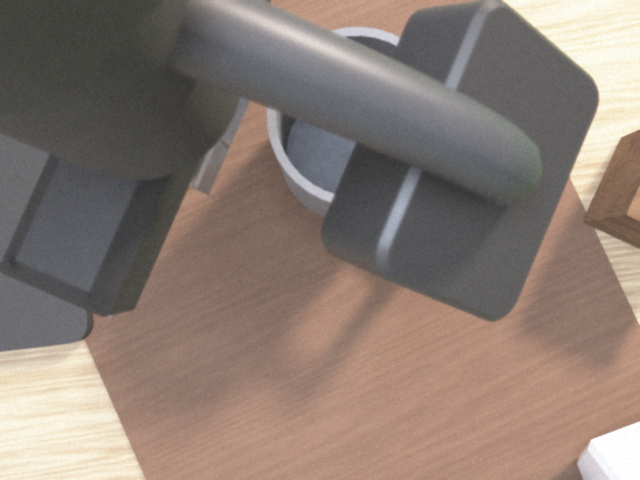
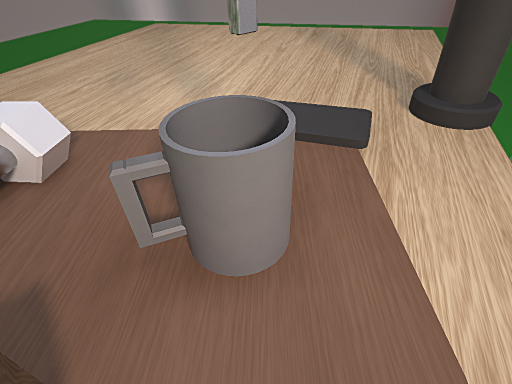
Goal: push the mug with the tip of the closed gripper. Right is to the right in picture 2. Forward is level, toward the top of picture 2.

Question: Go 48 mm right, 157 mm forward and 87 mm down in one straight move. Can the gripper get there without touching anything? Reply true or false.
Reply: true
